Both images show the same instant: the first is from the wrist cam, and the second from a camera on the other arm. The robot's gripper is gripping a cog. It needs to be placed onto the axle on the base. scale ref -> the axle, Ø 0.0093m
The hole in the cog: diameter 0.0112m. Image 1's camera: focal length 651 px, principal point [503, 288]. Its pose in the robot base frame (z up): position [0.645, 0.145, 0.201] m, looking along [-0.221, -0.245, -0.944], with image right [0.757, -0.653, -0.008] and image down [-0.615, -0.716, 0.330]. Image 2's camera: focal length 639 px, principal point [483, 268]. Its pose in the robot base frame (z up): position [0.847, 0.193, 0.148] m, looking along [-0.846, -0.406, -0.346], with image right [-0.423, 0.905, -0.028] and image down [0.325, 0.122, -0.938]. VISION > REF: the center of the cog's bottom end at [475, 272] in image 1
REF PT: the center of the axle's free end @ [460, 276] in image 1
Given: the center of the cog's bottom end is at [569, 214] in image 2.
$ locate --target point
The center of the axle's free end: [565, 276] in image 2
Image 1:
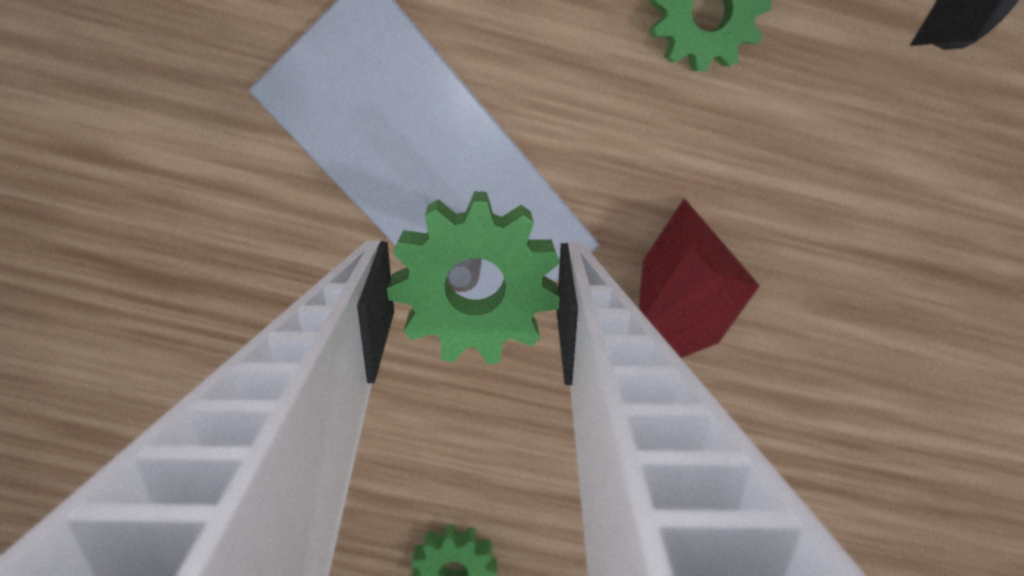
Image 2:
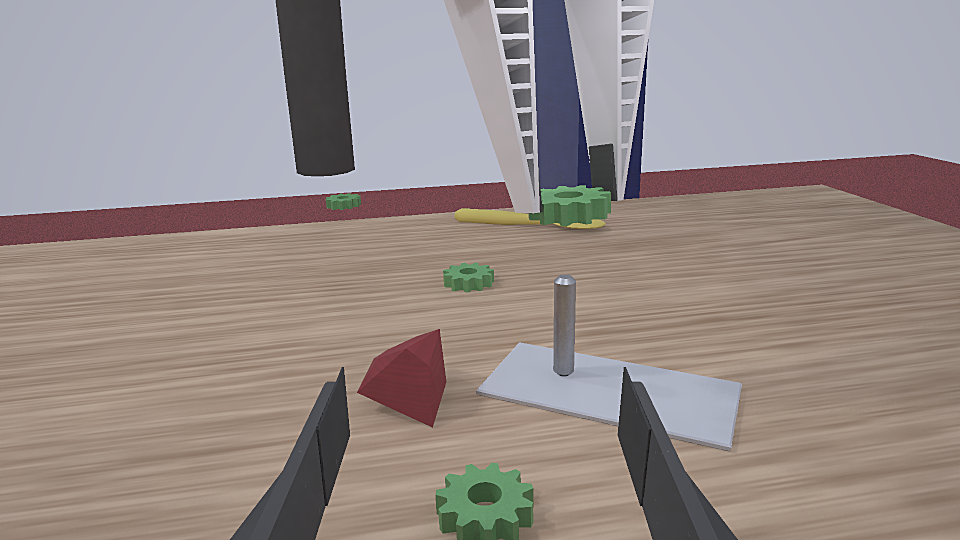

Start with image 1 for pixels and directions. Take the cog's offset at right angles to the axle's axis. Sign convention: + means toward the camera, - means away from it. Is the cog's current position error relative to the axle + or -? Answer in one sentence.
The error is +.
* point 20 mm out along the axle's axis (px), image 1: [453, 306]
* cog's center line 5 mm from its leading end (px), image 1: [475, 281]
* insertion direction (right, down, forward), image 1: [0.01, -0.33, 0.94]
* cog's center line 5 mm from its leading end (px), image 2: [568, 202]
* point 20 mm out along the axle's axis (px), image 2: [565, 231]
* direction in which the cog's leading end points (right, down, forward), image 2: [0.08, 0.94, 0.33]
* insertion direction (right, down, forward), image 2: [0.03, 0.94, 0.35]
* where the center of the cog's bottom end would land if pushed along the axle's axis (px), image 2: [567, 287]
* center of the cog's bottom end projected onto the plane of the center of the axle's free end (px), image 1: [481, 233]

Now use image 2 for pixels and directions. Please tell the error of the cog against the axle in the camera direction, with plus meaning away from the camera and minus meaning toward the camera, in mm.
-12.1 mm

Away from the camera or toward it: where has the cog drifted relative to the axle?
Toward it
